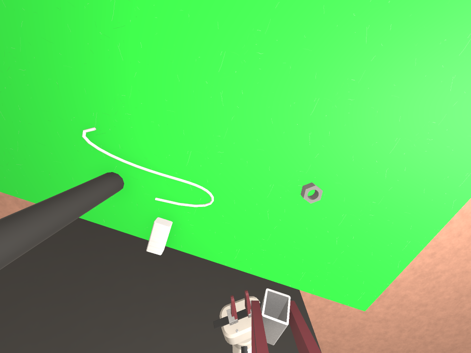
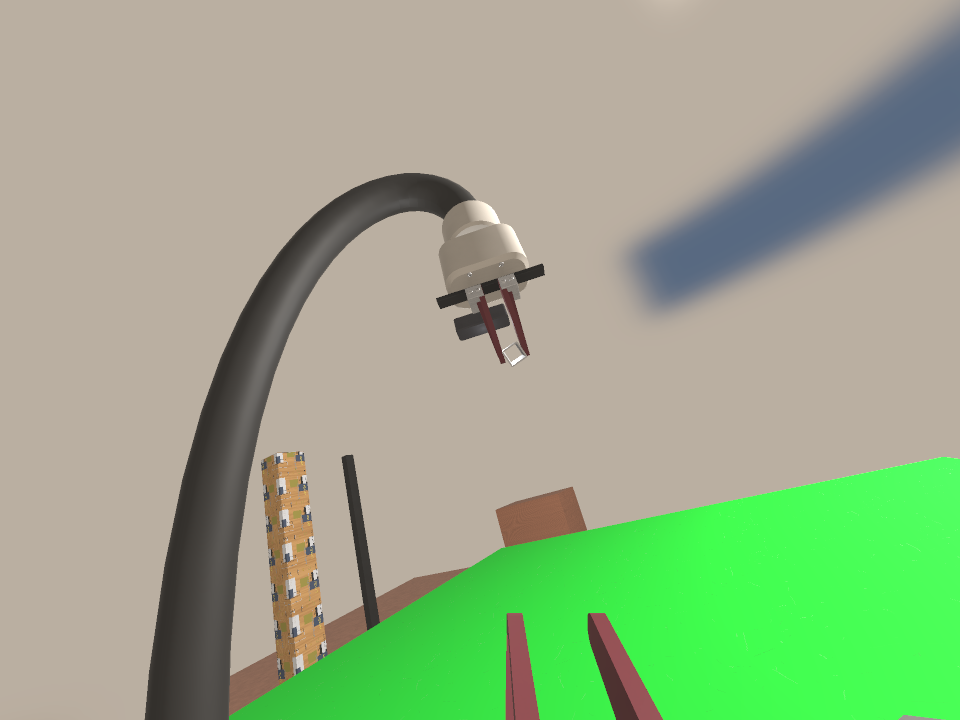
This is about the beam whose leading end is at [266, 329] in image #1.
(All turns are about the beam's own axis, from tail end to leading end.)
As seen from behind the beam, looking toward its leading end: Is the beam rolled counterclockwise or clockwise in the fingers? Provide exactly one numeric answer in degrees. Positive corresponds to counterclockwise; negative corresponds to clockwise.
-17

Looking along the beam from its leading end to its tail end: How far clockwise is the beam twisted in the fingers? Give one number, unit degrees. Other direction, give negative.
-17

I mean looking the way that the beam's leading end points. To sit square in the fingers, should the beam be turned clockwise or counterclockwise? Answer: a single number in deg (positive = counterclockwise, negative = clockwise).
17
